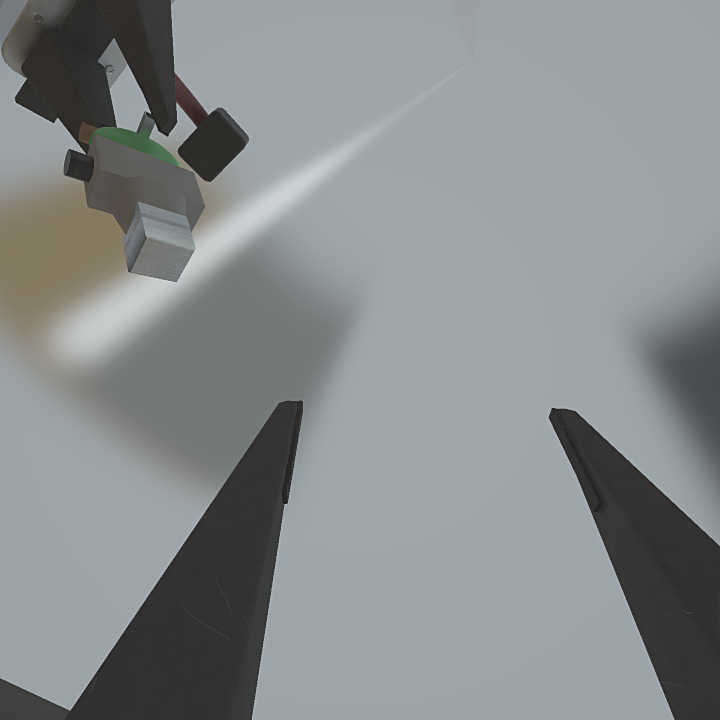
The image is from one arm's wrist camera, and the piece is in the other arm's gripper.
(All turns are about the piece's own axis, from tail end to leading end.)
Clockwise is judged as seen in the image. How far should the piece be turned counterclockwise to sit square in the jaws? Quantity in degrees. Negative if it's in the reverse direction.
-13.9
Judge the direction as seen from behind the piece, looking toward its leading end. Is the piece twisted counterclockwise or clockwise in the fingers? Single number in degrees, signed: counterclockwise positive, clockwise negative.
-13.9
